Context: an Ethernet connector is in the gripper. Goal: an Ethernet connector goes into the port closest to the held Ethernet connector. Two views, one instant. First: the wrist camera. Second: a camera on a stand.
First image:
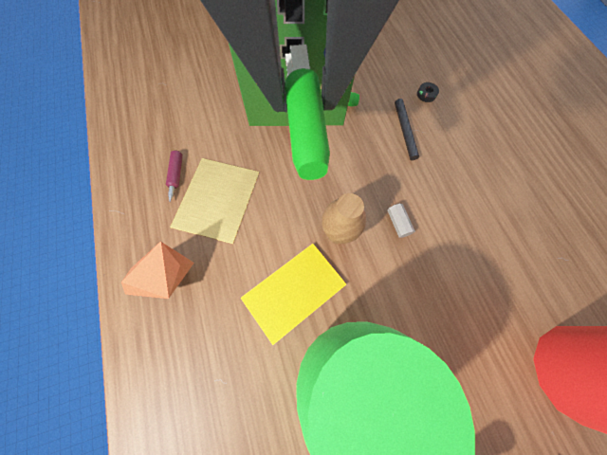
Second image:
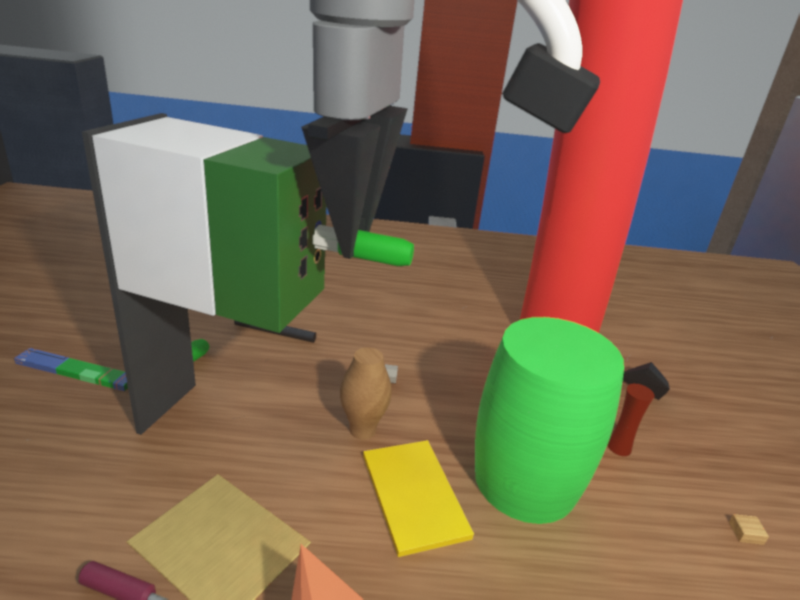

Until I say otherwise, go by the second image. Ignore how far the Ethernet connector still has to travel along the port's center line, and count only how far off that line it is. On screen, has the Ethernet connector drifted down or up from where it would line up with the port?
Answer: Up

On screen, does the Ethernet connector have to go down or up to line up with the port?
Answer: Down

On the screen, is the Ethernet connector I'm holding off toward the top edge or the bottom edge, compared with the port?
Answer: top

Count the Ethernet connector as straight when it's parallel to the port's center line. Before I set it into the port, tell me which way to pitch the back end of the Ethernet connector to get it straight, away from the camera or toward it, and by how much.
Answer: Toward the camera by 4°

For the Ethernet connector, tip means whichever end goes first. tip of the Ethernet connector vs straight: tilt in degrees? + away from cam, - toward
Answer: -4°

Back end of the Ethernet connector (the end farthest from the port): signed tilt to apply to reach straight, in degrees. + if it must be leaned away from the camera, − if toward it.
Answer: -4°

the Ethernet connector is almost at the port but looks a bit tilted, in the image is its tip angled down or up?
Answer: its tip is angled down.
